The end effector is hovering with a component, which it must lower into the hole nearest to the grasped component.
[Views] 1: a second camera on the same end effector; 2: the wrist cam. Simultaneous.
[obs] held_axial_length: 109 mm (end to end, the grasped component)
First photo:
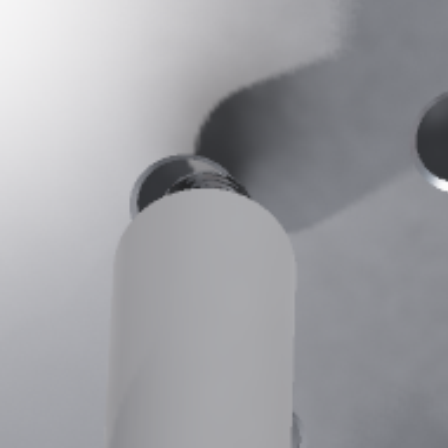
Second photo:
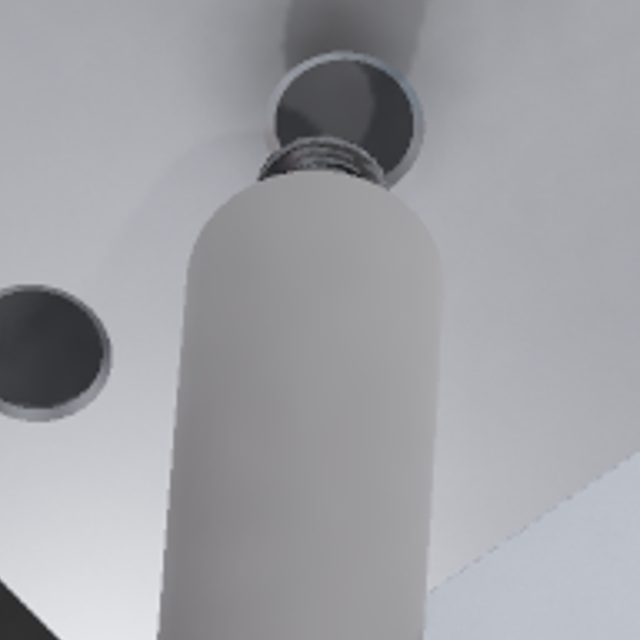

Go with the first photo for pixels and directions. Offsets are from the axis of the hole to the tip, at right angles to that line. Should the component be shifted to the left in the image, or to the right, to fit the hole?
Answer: It should be shifted to the left.
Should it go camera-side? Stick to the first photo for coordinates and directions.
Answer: No.
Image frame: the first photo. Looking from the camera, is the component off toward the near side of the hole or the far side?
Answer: Near side
